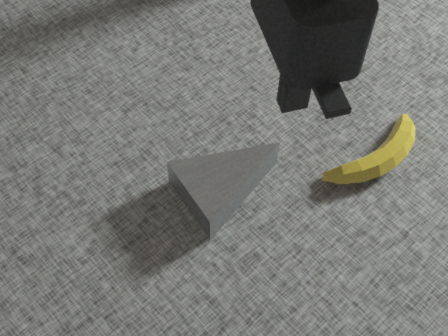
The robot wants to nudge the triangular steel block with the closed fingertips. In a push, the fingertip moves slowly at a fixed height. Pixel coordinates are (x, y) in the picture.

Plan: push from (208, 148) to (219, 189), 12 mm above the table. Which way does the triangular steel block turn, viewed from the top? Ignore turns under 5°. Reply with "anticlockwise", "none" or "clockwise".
none
